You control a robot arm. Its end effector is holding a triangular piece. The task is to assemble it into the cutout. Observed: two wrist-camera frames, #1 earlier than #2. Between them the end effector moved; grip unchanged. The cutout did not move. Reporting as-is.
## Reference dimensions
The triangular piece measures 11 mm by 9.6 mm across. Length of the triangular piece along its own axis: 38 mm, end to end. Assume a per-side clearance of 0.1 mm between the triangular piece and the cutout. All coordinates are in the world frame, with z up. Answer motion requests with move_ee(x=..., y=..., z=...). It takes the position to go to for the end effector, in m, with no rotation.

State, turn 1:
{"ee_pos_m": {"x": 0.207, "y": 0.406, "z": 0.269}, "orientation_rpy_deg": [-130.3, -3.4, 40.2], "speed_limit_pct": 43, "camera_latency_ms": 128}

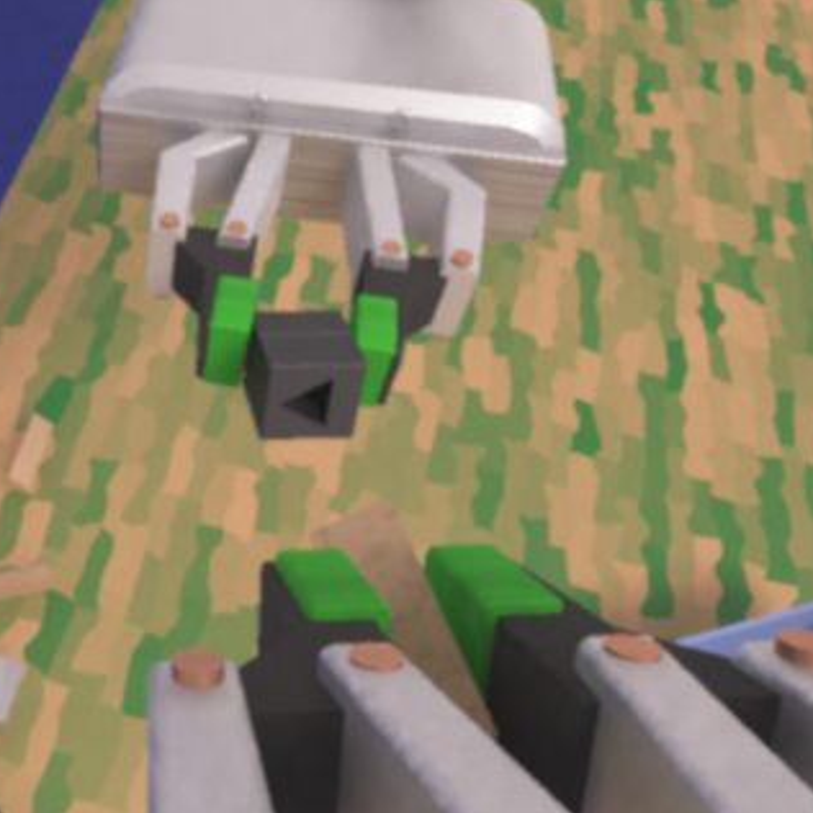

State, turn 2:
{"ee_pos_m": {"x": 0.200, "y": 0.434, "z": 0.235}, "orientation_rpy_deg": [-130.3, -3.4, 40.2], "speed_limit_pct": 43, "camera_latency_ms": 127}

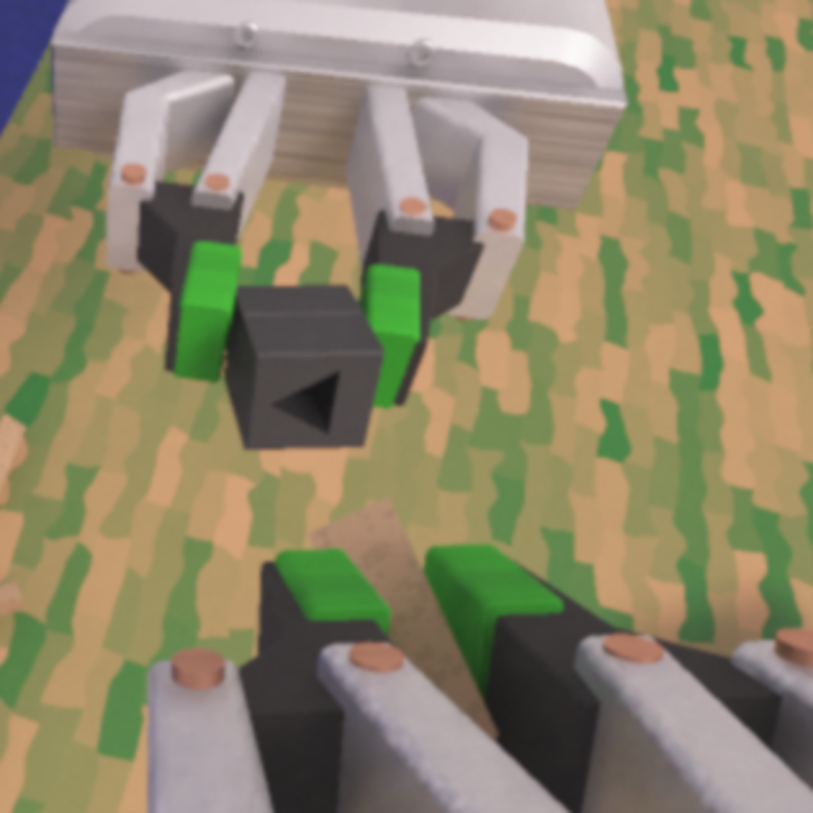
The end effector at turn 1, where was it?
{"x": 0.207, "y": 0.406, "z": 0.269}
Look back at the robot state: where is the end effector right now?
{"x": 0.200, "y": 0.434, "z": 0.235}
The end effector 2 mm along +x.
move_ee(x=0.202, y=0.434, z=0.235)
